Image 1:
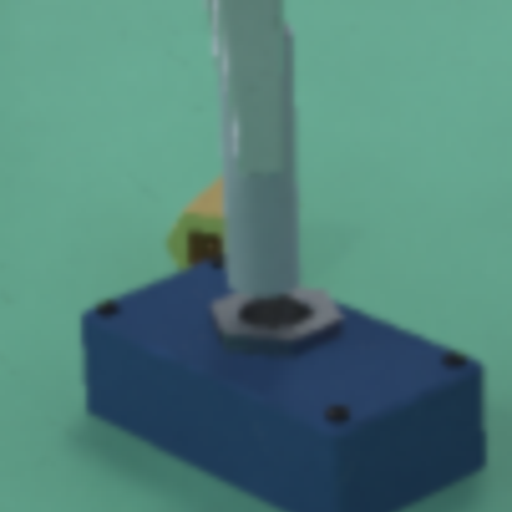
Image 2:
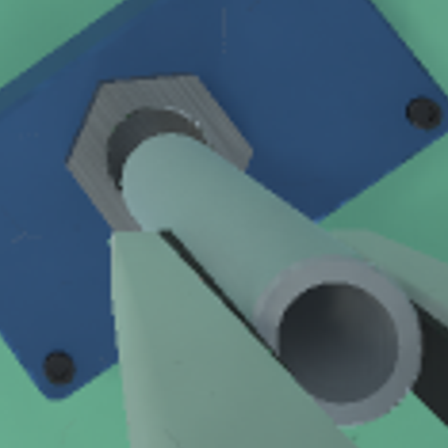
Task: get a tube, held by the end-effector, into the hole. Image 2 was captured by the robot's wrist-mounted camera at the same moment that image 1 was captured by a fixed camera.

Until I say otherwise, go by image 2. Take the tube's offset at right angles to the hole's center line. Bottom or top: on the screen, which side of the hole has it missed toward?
bottom
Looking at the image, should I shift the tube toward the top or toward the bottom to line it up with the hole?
Shift it toward the top of the image.
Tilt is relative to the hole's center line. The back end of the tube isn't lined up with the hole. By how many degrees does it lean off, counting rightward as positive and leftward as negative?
+2°
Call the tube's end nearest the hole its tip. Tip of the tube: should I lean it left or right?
Right.
